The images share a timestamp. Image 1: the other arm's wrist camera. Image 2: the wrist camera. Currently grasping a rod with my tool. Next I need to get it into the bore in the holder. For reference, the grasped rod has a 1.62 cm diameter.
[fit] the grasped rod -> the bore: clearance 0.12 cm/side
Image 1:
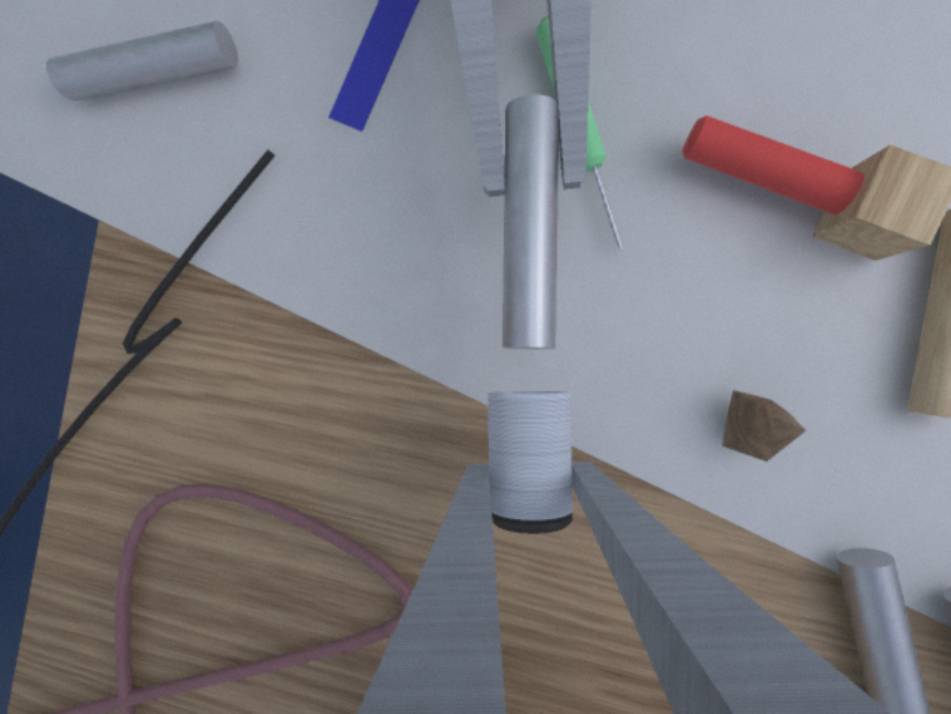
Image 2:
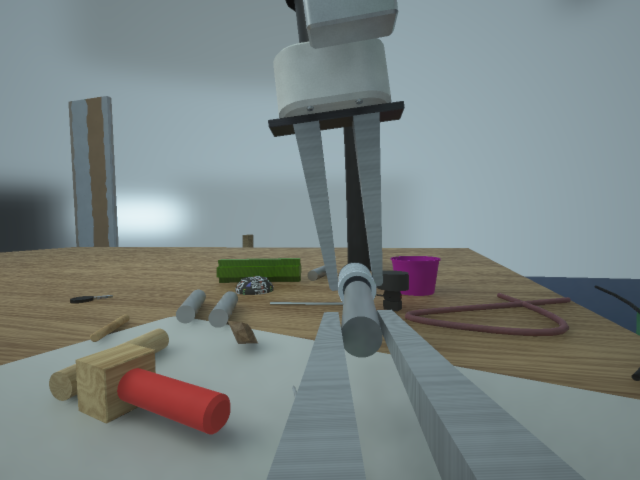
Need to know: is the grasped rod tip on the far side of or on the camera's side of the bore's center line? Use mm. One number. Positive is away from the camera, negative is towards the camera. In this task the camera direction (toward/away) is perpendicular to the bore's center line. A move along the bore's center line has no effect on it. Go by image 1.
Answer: -0.5

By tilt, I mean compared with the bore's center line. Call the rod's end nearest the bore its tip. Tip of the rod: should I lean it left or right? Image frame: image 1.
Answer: Right.

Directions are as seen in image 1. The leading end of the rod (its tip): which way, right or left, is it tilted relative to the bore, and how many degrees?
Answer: Left, 2°
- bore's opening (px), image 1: [528, 392]
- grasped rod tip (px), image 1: [528, 348]
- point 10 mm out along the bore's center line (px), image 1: [528, 359]
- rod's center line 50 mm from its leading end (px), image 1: [531, 183]
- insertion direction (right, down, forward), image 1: [0.01, 1.00, -0.04]
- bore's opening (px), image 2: [357, 290]
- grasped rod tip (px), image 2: [357, 294]
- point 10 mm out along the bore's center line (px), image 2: [358, 293]
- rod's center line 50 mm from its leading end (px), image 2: [359, 319]
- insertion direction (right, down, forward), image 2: [0.06, -0.08, 0.99]
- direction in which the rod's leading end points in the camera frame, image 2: [0.09, -0.06, 0.99]
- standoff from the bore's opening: 13.4 mm
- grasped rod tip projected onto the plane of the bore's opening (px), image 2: [356, 289]
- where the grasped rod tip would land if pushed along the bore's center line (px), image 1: [529, 392]

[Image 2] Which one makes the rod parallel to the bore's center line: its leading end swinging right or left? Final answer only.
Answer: left
